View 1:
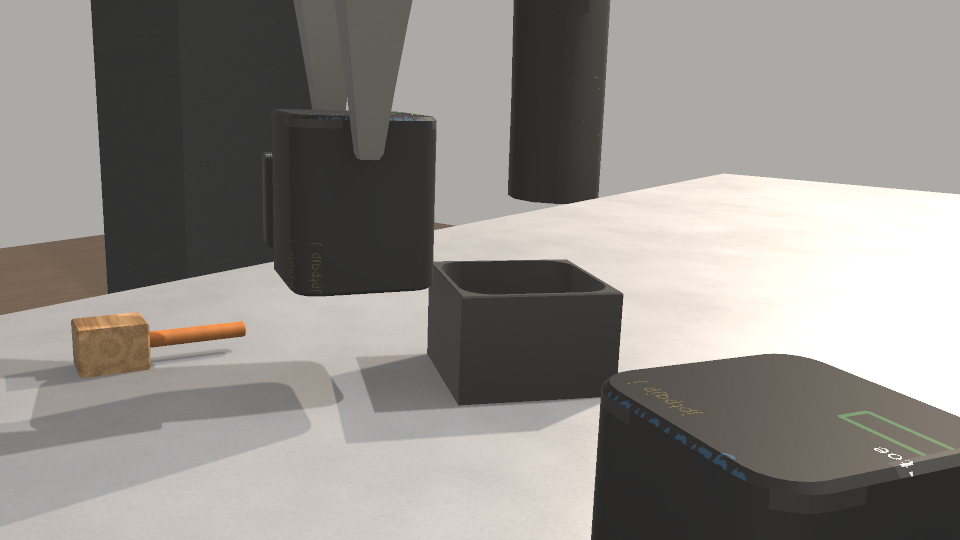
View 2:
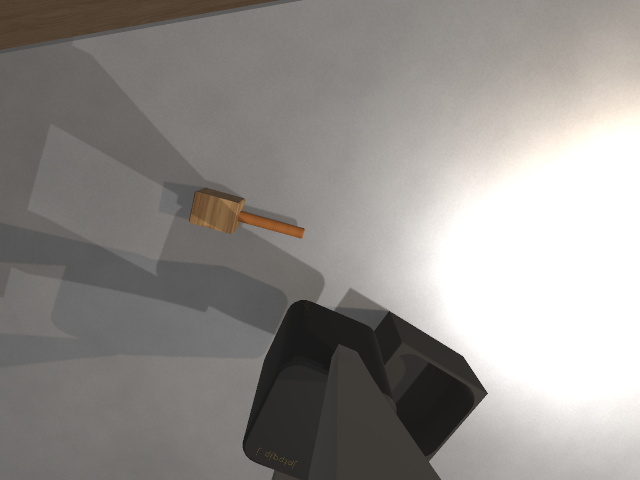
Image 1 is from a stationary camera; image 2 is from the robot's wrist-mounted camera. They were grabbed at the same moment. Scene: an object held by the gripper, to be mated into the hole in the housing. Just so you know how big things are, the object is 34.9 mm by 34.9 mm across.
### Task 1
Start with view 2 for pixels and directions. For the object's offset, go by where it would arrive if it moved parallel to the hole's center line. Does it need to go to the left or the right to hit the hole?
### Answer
right
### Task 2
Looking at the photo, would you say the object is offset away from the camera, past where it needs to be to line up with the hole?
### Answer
No
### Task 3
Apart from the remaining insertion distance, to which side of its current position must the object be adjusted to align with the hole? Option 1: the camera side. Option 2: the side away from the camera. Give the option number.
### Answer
2
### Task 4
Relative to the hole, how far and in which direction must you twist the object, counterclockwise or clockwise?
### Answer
Twist it 8.4° clockwise.
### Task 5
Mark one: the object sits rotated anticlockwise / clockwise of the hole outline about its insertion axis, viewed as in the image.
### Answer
anticlockwise
